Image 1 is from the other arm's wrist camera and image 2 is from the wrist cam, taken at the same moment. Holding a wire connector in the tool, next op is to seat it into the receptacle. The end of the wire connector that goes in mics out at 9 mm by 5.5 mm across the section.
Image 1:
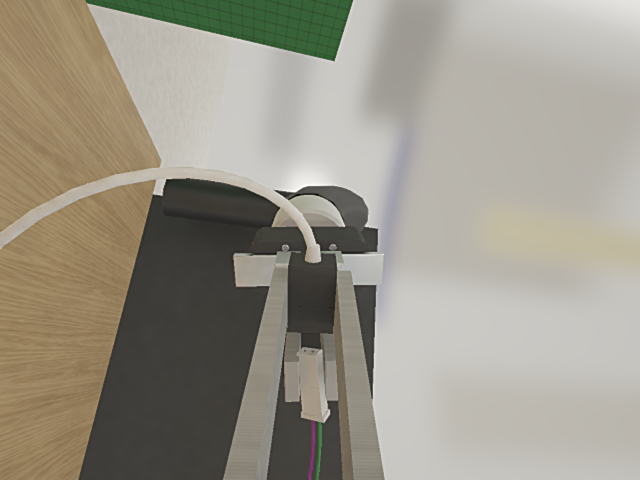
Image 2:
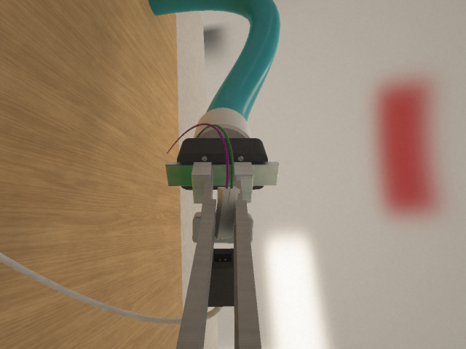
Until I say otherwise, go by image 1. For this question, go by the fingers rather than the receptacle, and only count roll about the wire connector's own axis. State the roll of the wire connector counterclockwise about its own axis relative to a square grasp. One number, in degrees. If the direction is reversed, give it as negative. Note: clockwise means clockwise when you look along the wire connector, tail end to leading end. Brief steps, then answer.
Across its leading end, its midline runs from (299, 349) to (319, 352)
Square in the fingers, that would run from (298, 352) to (320, 349)
So it's rolled about 28° counterclockwise
Final answer: 28
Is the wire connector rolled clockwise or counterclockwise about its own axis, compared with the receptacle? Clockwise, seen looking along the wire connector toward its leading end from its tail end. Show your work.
Across its leading end, its midline runs from (299, 349) to (319, 352)
Matched to the receptacle, that would run from (298, 351) to (320, 350)
So it's rolled about 26° counterclockwise
Final answer: counterclockwise
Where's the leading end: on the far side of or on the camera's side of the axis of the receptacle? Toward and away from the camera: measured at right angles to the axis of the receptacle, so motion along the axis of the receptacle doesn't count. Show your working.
Leading end at (309, 350), receptacle at (310, 323)
Gap along the axis ≈ 7.4 mm
Pushed straight in, it lands at (309, 335)
Its miss has a component of 12.1 px towards the camera
Scale that way ≈ 1.39 px/mm
Offset = 12.1 / 1.39 = 8.7 mm
Final answer: camera's side
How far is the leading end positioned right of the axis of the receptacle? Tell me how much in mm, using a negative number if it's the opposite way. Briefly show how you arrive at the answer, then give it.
Leading end at (309, 350), receptacle at (310, 323)
Gap along the axis ≈ 7.4 mm
Pushed straight in, it lands at (309, 335)
Its miss has a component of 0.2 px left
Scale that way ≈ 2.43 px/mm
Offset = 0.2 / 2.43 = 0.1 mm
Final answer: -0.1
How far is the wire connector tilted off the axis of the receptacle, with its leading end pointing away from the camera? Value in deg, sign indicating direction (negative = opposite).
12
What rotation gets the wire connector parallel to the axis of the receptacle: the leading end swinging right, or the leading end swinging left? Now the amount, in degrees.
7° right
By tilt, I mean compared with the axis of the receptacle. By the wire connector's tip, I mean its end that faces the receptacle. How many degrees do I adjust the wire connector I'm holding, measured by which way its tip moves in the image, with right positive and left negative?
7°
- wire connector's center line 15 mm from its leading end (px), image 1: (312, 385)
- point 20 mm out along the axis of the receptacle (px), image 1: (309, 362)
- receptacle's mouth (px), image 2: (222, 257)
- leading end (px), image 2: (222, 236)
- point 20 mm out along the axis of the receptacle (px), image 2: (222, 227)
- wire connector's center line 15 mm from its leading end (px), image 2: (225, 211)
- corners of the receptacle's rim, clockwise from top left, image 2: (213, 253), (231, 253), (231, 261), (213, 262)
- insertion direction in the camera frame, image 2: [-0.01, 0.91, 0.42]
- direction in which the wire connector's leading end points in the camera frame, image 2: [-0.13, 0.97, 0.22]
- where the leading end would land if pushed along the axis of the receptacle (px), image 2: (222, 246)
